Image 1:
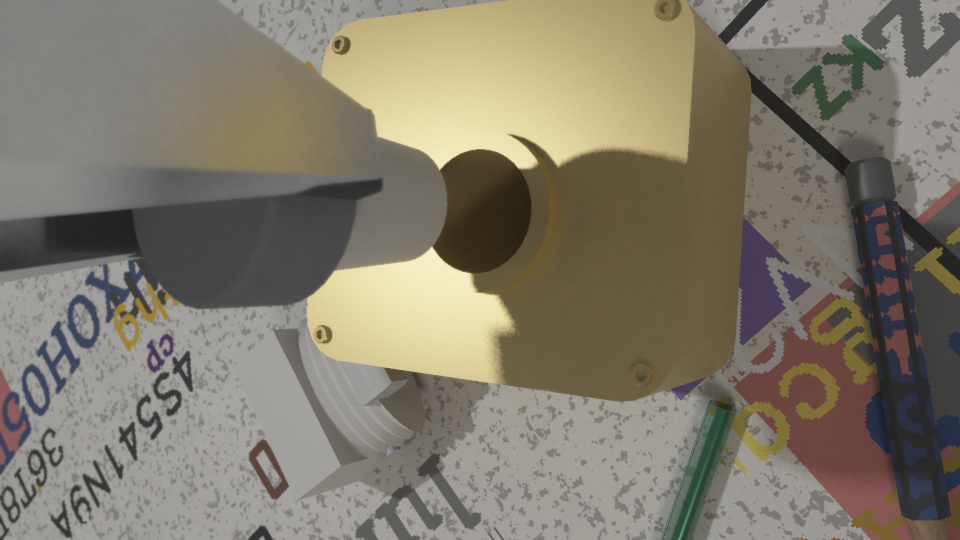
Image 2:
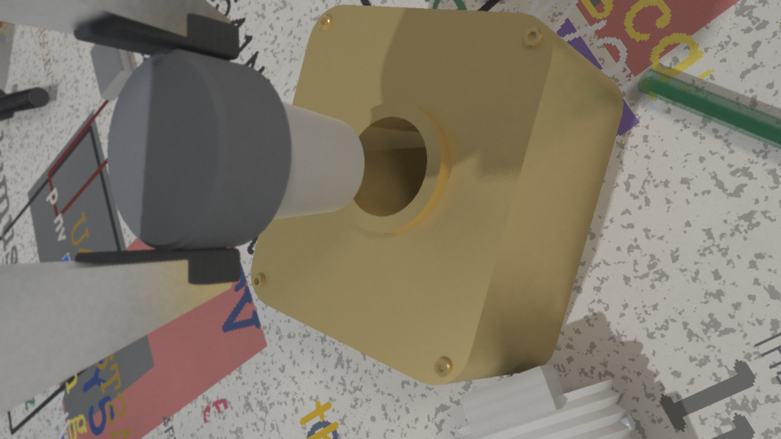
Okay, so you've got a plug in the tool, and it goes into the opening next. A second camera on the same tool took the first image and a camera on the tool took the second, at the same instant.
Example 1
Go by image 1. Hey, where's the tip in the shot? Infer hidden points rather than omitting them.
(403, 204)

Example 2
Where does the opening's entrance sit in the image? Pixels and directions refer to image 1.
(475, 211)

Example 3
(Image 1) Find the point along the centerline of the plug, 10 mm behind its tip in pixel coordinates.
(363, 200)

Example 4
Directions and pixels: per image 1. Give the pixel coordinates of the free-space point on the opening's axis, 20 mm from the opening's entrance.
(418, 200)

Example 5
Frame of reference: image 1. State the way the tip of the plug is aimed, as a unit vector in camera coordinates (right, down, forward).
[0.60, 0.00, 0.80]

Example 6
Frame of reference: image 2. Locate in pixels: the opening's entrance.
(385, 166)

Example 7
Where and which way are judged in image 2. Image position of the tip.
(328, 165)

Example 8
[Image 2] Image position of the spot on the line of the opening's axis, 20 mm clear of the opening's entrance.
(329, 150)

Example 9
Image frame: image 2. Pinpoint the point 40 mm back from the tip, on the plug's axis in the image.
(170, 151)

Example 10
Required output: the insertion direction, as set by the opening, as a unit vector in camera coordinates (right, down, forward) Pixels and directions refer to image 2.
[0.61, 0.12, 0.79]

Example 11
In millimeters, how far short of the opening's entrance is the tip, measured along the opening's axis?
20 mm

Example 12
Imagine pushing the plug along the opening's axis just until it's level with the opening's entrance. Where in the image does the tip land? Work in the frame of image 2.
(383, 180)

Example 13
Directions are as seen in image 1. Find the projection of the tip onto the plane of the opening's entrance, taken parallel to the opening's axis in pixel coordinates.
(461, 214)

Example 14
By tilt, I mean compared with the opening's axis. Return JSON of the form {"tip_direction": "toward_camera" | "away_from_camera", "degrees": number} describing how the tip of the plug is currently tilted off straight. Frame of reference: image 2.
{"tip_direction": "away_from_camera", "degrees": 2}

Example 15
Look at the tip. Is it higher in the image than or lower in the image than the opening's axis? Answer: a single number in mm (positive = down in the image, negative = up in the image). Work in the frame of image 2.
3

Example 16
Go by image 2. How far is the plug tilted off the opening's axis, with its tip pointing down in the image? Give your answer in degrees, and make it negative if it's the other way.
-7

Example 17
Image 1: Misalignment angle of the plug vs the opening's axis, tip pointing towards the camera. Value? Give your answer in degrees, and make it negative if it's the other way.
6

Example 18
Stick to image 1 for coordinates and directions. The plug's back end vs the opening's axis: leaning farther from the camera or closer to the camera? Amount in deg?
Farther, 6°
